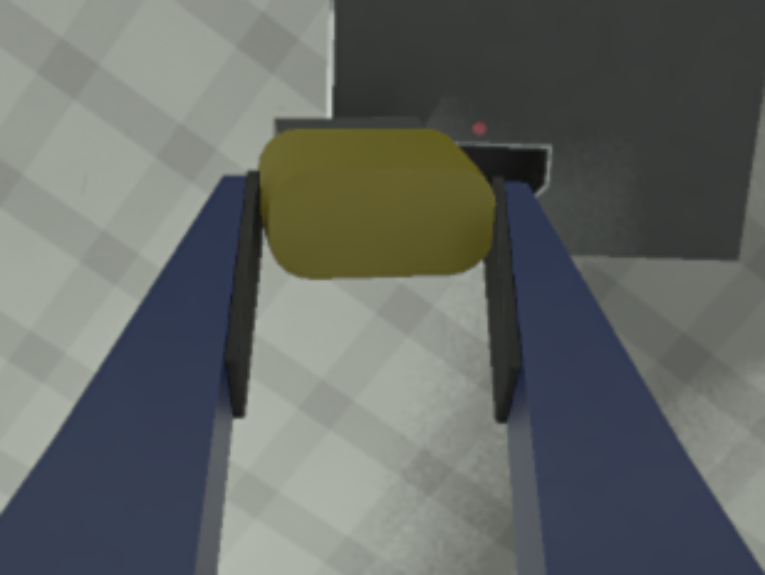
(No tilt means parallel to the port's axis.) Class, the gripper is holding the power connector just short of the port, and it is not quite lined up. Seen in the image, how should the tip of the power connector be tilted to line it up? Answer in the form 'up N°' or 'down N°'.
down 2°
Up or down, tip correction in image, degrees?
Down 2°
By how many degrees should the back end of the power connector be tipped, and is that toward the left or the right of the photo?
9°, toward the left.
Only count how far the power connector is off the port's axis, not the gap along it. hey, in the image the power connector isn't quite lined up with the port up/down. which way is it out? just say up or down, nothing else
up
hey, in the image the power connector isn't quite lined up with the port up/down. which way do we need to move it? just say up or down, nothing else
down
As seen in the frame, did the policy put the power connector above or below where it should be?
Above
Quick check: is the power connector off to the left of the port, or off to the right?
It's off to the left.
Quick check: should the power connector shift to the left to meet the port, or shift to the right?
It should shift to the right.
